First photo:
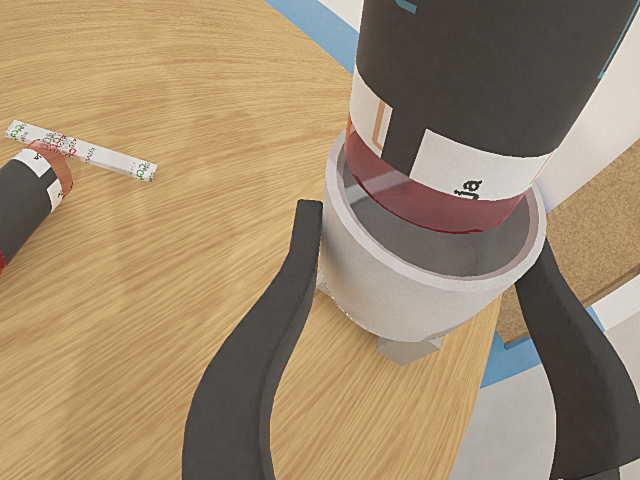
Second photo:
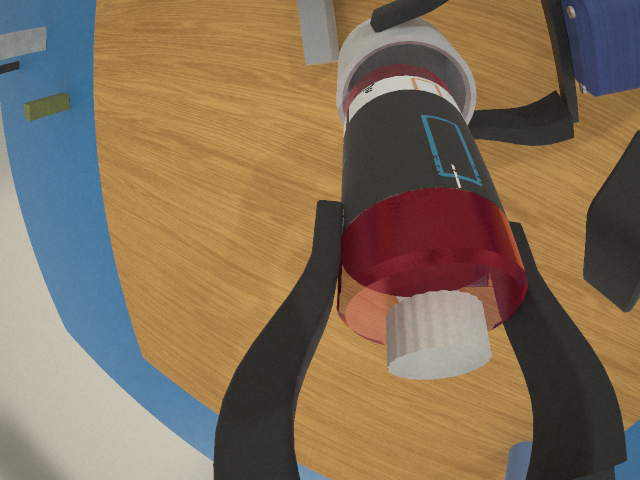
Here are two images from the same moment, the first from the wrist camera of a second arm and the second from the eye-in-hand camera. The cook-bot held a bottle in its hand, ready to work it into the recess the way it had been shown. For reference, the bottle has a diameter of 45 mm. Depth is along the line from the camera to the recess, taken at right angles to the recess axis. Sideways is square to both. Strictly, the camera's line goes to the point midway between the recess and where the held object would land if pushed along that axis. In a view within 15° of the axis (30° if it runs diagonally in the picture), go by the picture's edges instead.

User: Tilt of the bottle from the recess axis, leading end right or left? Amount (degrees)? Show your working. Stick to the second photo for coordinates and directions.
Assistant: Leading end at [399, 112]
50 mm back along its center line: [416, 196]
If it were straight, that would be at [419, 195]
The difference has a component of 2.6 px left
At about 3.32 px/mm, that's 2.6 / 3.32 = 0.8 mm
Its rear end leans asin(0.8 / 50) = 1° that way, so its leading end points right
Answer: right, 1°
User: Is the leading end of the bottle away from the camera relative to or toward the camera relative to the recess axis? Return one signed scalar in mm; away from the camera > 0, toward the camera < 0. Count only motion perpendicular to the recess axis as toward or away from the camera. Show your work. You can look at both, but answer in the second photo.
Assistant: The second photo: leading end at [399, 112], recess at [408, 102]
The first photo: leading end at [433, 162], recess at [445, 180]
Let g be the gap along the axis, d the offset away from the second photo's camera, and s the offset to the right in the second photo
s ≈ -4.5 mm
In the second photo it looks 3.1 mm out along the axis: 0.48 g + 0.88 d + 0.03 s = 3.1
In the first photo it looks 2.6 mm out along the axis: 0.73 g - 0.21 d - 0.65 s = 2.6
Solving: g = 0.5 mm, d = 3.4 mm
Answer: 3.4
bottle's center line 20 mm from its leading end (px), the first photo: [459, 96]
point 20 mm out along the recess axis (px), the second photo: [416, 128]
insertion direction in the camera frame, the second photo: [0.04, -0.77, 0.63]
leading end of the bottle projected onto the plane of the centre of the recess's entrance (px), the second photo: [399, 112]
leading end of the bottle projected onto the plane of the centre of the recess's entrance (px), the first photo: [432, 163]
